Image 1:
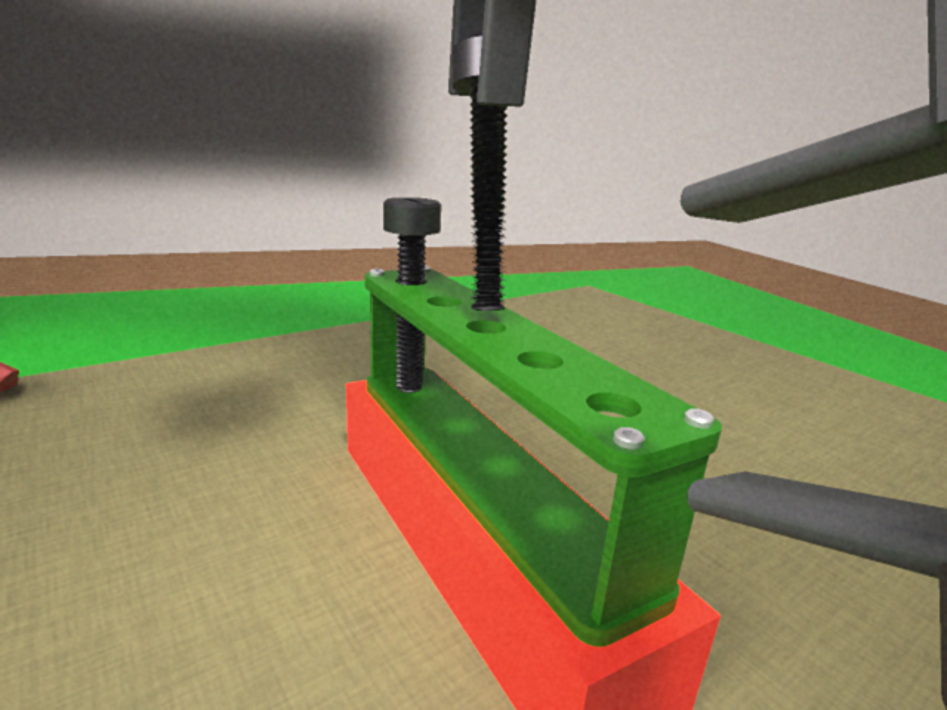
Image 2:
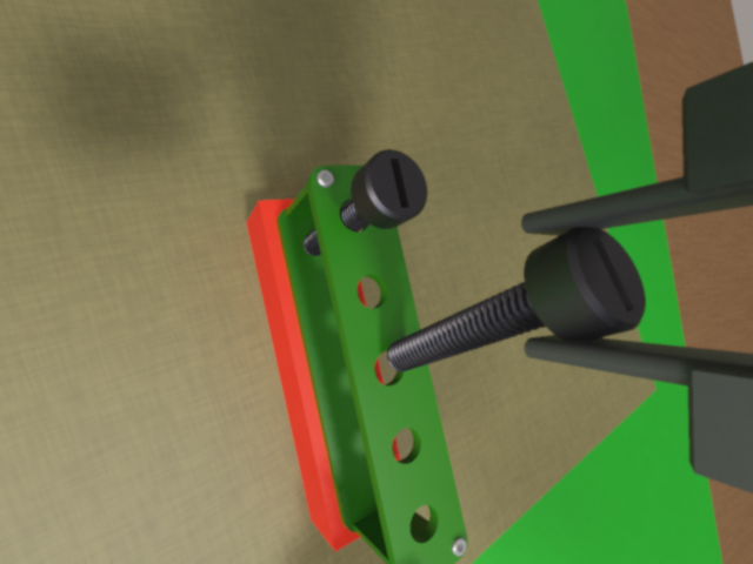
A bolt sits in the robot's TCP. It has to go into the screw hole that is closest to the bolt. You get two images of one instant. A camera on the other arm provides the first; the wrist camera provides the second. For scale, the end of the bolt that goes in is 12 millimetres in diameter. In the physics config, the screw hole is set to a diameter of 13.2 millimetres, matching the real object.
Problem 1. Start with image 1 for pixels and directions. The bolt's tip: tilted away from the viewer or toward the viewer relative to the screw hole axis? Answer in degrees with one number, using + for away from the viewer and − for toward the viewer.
-12

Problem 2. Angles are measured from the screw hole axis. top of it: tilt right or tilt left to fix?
right

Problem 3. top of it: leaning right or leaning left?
left

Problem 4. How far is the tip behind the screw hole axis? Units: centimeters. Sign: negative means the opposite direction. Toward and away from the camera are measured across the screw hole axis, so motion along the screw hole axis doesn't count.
+0.5
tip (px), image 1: (488, 309)
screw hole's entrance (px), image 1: (486, 326)
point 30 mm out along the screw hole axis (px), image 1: (492, 234)
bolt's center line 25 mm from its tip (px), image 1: (488, 232)
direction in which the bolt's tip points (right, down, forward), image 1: [0.01, 0.99, 0.17]
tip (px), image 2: (399, 356)
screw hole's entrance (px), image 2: (389, 368)
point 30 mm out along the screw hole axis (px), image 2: (438, 373)
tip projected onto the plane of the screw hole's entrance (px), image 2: (393, 356)
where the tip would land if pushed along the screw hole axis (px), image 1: (487, 322)

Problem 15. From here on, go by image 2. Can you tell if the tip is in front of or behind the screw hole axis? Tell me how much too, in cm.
0.1 cm behind
